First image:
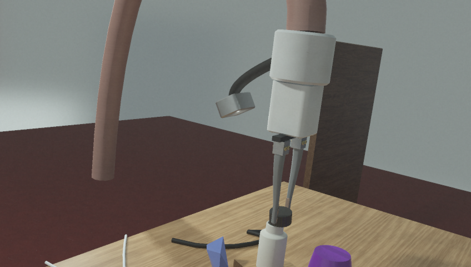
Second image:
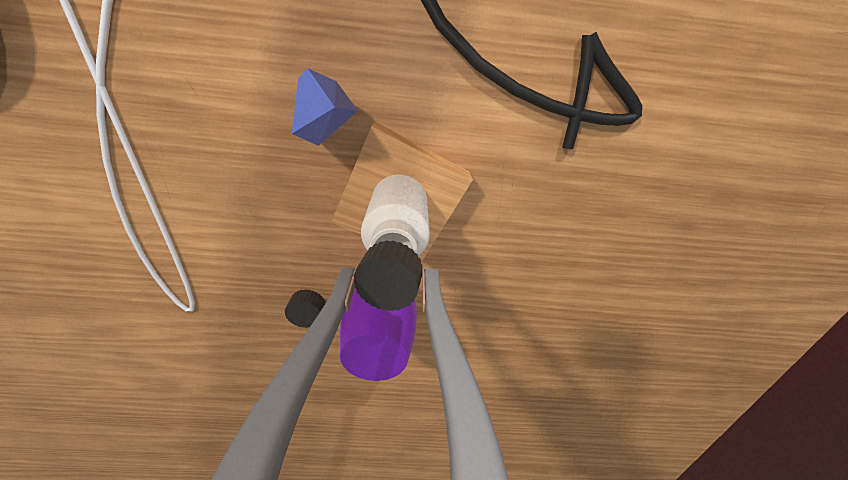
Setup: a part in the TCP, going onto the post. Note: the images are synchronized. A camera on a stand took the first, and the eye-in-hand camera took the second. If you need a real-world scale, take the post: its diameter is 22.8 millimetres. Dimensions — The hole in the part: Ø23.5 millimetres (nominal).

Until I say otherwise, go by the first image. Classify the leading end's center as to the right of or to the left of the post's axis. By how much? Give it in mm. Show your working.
Leading end at (280, 221), post at (275, 223)
Gap along the axis ≈ 4.8 mm
Pushed straight on, it lands at (279, 224)
Its miss has a component of 4.6 px to the right
Scale that way ≈ 0.79 px/mm
Offset = 4.6 / 0.79 = 5.8 mm
Answer: Right, 5.8 mm
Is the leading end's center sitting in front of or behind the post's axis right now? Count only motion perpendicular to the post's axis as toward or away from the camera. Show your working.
The first image: leading end at (280, 221), post at (275, 223)
The second image: leading end at (393, 266), post at (393, 250)
Let g be the gap along the axis, d the offset away from the first image's camera, and s the offset to the right in the first image
s ≈ 5.9 mm
In the first image it looks 3.5 mm out along the axis: 0.93 g + 0.37 d = 3.5
In the second image it looks 0.8 mm across the axis (right is positive): 0.85 d + 0.52 s = 0.8
Solving: g = 4.8 mm, d = -2.7 mm
Answer: In front
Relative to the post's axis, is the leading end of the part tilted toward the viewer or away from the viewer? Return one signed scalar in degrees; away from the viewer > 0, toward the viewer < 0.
9
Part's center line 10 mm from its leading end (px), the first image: (280, 214)
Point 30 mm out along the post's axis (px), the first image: (278, 201)
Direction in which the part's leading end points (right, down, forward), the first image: [-0.02, 0.94, 0.34]
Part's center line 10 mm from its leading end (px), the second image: (387, 279)
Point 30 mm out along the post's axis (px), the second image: (388, 289)
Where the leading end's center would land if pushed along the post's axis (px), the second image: (393, 261)
